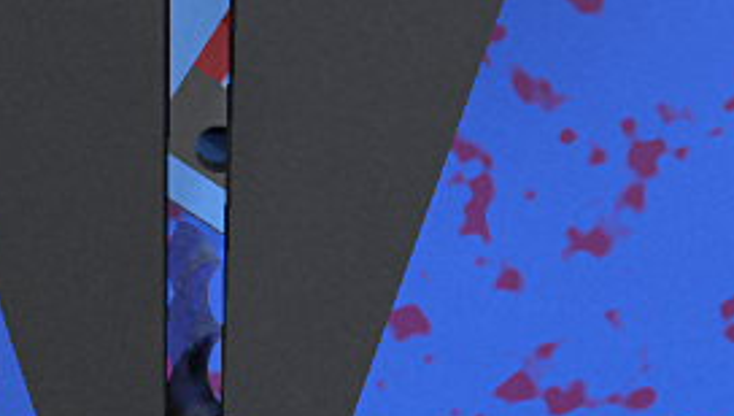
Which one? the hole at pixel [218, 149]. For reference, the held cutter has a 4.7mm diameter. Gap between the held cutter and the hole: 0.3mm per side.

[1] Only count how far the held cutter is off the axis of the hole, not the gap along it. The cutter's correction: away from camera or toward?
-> Away from the camera.
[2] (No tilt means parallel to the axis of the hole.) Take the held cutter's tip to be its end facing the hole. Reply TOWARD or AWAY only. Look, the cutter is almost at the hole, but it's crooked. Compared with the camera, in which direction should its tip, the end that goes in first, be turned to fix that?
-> AWAY
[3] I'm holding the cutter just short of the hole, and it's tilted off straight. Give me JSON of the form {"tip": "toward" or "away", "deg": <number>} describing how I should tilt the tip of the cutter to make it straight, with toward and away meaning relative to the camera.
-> {"tip": "away", "deg": 7}
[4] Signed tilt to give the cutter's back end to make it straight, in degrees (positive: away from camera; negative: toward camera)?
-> -7°
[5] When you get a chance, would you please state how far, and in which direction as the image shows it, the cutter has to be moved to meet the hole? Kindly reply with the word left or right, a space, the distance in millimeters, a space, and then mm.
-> right 2.3 mm
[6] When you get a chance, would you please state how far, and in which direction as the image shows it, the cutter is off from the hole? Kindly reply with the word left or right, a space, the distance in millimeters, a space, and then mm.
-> left 2.3 mm
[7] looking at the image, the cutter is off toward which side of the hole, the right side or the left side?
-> the left side
